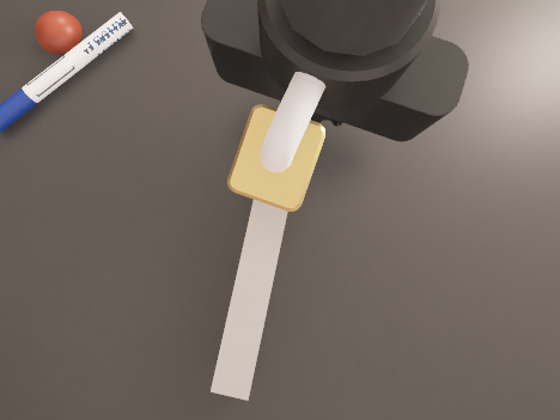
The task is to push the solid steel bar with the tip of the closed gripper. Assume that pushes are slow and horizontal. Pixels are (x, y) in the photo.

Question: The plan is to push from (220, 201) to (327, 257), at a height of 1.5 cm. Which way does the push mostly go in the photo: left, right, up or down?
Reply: right

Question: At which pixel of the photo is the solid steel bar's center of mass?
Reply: (259, 259)

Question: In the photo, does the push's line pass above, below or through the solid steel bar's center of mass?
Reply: Above it

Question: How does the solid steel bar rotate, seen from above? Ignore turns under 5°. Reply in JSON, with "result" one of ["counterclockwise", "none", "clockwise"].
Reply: {"result": "clockwise"}
